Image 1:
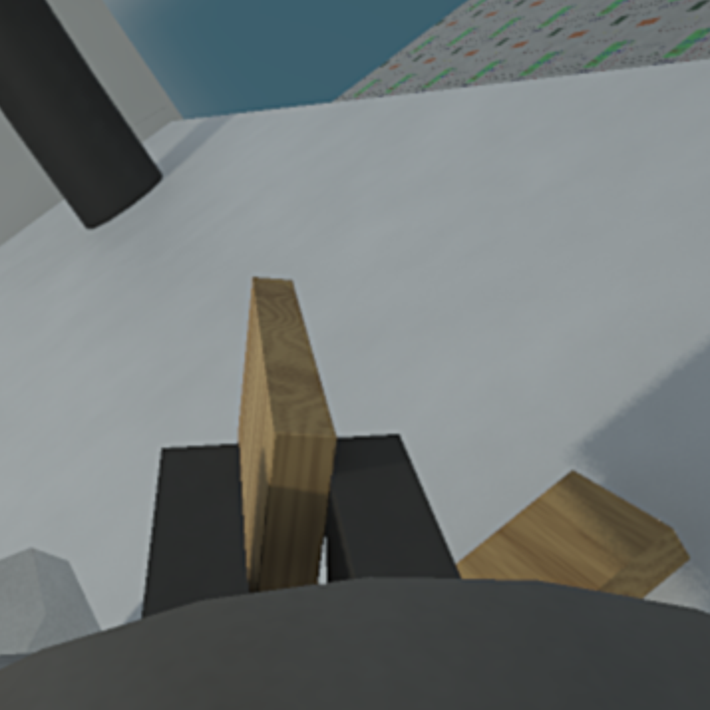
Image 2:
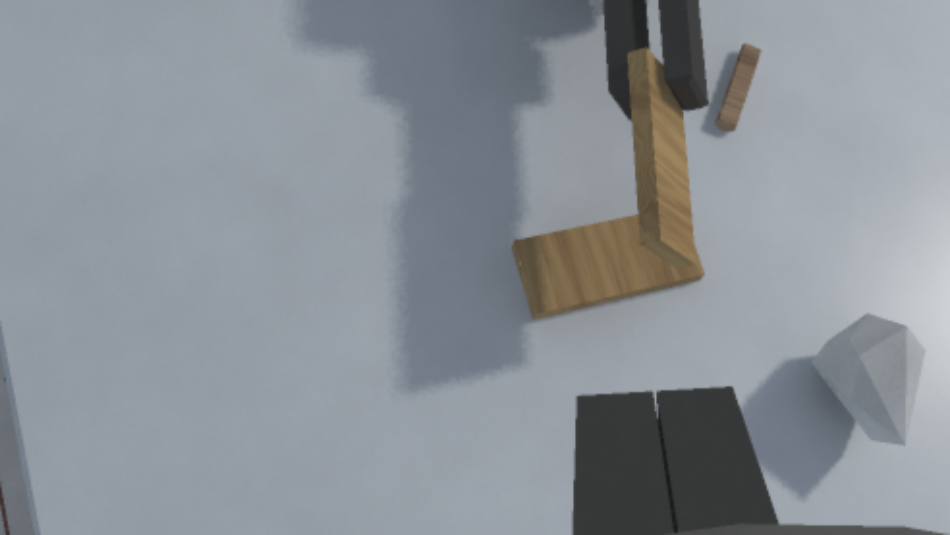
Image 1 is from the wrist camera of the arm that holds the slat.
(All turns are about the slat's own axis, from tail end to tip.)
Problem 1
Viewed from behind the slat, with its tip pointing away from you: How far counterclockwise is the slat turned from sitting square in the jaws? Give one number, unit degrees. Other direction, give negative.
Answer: -8

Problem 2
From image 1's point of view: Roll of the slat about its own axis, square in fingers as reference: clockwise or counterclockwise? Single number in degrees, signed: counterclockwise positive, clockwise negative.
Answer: -8
